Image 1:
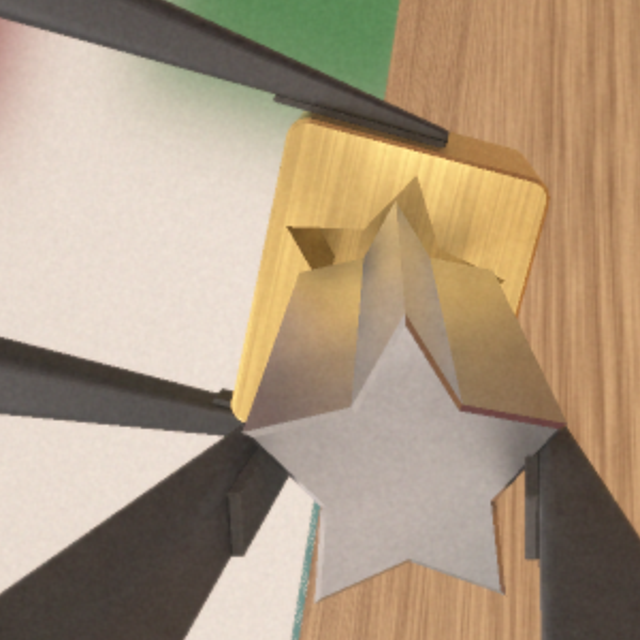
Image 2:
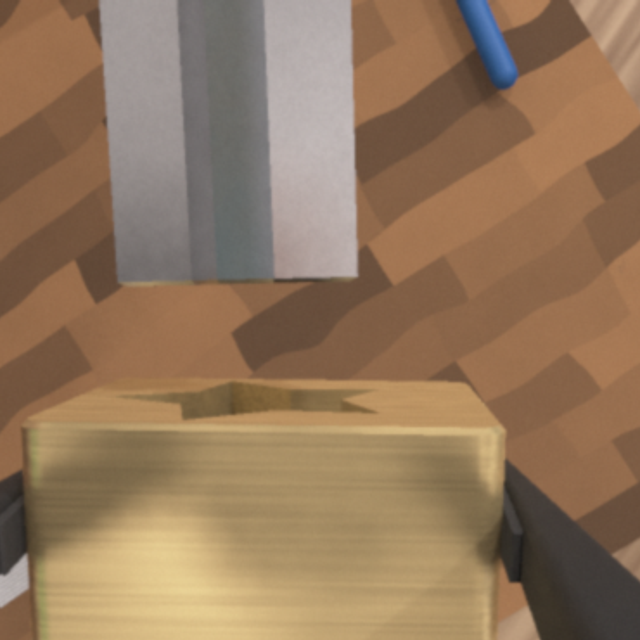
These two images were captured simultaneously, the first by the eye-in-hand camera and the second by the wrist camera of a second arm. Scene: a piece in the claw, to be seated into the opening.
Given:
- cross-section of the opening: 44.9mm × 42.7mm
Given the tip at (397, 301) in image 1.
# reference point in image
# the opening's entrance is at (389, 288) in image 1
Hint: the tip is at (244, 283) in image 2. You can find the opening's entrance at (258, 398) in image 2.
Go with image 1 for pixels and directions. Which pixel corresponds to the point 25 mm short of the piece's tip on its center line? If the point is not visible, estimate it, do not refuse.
(399, 333)
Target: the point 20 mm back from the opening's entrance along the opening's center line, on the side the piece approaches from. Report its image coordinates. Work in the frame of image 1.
(387, 313)
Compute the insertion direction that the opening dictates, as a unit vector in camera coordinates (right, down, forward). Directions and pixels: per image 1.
[-0.10, -0.33, 0.94]
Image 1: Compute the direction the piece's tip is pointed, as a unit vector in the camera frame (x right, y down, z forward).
[-0.12, -0.30, 0.95]
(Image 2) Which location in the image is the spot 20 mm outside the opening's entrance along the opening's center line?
(257, 267)
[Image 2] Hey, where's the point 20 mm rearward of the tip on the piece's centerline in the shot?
(238, 148)
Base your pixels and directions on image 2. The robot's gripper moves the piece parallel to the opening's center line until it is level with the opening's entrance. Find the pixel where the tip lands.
(245, 397)
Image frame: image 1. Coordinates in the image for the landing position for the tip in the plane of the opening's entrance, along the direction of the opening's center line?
(398, 280)
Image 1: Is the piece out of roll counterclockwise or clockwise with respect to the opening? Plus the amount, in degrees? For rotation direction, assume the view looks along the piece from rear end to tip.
15° counterclockwise
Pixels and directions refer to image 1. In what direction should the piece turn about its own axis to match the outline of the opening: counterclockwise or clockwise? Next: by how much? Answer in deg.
15° clockwise
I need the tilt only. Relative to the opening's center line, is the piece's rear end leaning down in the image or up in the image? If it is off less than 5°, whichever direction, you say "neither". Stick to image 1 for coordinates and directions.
neither
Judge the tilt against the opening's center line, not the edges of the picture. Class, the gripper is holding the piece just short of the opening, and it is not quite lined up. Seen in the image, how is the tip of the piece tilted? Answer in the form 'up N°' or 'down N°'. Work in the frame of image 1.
down 2°
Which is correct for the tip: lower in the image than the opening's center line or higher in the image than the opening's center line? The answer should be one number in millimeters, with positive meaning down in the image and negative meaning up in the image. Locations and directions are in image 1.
-1.7
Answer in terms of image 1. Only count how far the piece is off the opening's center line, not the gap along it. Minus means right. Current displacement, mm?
-1.9 mm
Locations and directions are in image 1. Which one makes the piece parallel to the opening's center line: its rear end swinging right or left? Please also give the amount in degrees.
1° left
